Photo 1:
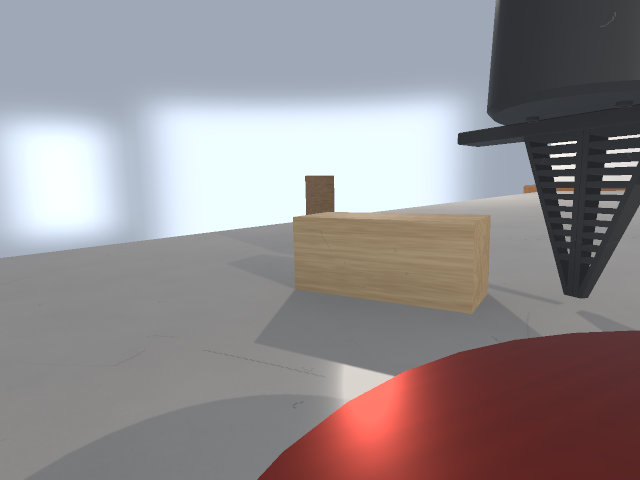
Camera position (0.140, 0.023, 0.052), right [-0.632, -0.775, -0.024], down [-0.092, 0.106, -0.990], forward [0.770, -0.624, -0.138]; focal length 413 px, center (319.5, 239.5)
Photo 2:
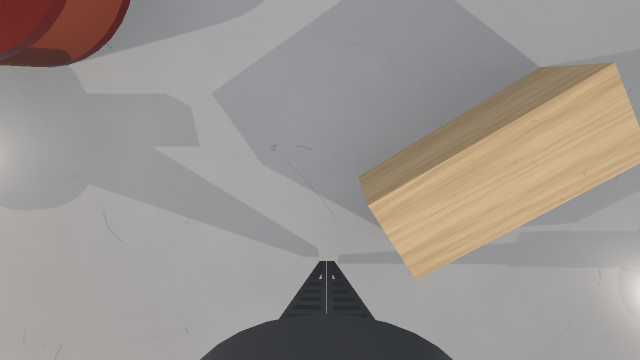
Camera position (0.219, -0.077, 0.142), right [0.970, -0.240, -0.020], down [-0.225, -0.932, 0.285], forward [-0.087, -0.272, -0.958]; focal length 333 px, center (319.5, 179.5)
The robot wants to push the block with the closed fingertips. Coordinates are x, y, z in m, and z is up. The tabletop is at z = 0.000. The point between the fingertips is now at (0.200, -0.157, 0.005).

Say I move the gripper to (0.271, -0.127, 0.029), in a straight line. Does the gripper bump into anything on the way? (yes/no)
yes

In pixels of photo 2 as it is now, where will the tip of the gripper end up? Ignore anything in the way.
(502, 189)

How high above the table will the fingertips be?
0.029 m
